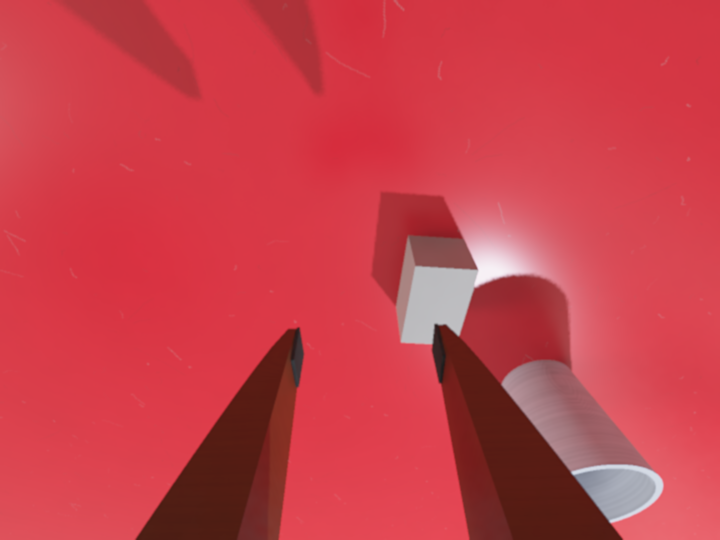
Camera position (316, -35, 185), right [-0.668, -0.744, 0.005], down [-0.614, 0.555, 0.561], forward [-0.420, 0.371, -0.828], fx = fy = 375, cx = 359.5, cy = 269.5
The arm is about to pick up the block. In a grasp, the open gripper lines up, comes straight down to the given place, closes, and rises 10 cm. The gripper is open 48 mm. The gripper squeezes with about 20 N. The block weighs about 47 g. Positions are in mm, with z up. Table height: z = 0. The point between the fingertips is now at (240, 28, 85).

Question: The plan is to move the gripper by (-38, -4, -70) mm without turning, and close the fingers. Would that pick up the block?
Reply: No

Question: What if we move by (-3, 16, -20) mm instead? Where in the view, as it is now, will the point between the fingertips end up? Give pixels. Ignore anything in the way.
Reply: (343, 326)

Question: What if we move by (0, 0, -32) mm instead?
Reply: (365, 287)

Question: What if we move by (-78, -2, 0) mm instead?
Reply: (484, 429)

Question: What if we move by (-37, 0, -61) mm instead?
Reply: (409, 295)

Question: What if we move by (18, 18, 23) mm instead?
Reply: (289, 387)

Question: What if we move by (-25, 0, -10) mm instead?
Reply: (405, 353)

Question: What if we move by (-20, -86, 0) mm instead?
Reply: (620, 236)

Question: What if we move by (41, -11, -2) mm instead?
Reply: (307, 246)
